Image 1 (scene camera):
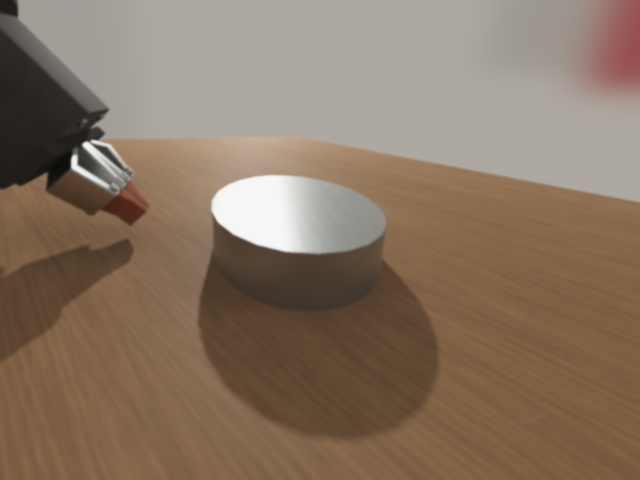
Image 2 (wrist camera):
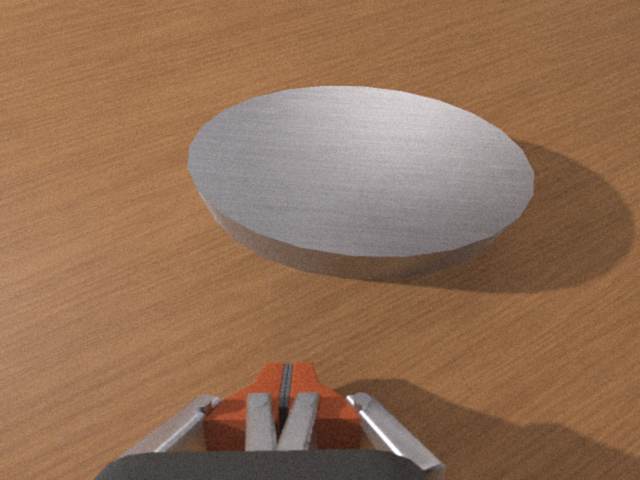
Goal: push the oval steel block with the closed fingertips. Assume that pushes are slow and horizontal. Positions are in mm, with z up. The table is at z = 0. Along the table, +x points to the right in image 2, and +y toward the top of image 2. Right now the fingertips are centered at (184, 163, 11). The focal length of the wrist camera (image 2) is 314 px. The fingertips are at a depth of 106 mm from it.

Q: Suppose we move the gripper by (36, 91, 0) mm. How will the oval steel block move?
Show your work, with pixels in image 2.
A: The push goes from (289, 377) to (374, 164).
In image 2, it goes mostly up.
The center of mass is at (354, 177).
The push's line passes right of the center of mass.
Pushing up, right of the center of mass, turns it counterclockwise.
Answer: It slides, and turns counterclockwise by about 15° (seen from above).

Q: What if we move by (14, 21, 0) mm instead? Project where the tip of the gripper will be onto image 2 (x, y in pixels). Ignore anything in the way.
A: (329, 313)
